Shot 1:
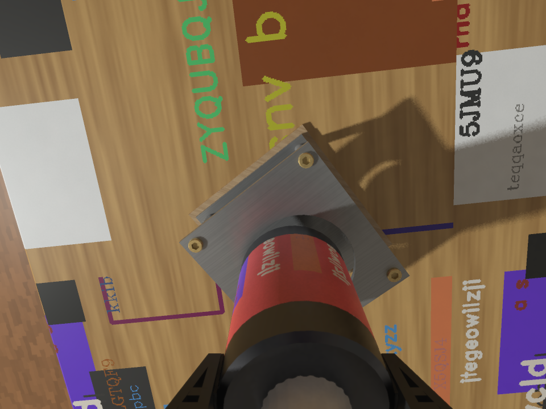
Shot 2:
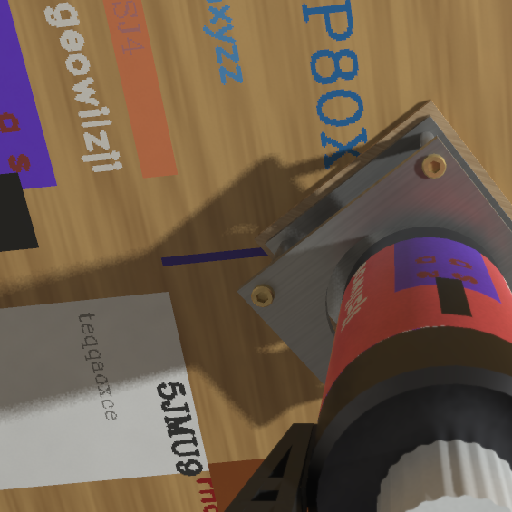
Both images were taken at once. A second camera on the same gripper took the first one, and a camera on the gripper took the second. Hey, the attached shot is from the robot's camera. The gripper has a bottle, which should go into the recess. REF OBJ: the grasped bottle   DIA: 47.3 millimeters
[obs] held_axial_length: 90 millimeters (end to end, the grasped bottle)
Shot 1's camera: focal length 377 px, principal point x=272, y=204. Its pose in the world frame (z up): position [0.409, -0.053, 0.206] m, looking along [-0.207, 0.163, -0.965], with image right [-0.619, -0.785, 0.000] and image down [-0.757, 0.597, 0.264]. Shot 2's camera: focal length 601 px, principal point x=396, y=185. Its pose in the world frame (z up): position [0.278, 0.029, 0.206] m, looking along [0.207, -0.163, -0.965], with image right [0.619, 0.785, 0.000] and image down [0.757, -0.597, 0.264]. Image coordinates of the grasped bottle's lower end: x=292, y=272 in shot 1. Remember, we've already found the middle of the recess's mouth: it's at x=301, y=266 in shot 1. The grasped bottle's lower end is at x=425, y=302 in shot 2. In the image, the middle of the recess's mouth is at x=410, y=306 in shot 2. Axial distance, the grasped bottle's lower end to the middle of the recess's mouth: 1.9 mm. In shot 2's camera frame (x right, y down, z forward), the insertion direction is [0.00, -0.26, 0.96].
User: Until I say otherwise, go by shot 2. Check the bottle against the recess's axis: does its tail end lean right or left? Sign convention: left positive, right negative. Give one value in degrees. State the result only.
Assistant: -0.4

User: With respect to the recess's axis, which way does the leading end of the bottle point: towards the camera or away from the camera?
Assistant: away

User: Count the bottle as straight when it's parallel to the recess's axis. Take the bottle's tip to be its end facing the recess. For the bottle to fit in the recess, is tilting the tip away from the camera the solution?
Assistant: No
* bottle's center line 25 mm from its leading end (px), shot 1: x=295, y=302
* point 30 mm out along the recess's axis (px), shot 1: x=306, y=299
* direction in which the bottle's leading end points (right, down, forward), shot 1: [0.00, -0.30, 0.95]
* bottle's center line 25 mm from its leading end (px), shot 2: x=430, y=344
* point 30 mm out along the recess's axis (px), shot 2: x=413, y=362
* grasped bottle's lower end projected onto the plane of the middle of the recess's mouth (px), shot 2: x=424, y=299
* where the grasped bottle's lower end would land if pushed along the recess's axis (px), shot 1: x=292, y=270

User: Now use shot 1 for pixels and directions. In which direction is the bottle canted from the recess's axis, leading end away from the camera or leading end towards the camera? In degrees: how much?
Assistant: 2.0 degrees towards
